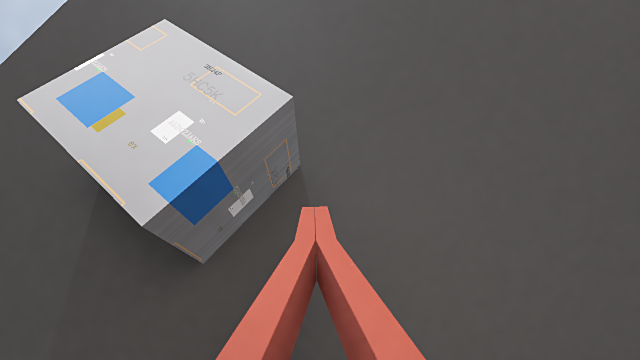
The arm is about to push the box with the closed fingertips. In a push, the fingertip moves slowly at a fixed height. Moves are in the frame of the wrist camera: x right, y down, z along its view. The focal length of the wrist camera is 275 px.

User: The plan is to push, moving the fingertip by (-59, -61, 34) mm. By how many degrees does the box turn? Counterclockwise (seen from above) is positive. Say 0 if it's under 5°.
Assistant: 12

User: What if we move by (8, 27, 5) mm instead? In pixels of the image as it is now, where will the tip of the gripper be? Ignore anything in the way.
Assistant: (332, 277)

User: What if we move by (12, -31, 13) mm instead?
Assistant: (338, 162)

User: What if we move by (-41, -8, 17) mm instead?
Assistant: (240, 205)

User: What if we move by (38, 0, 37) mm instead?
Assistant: (377, 215)
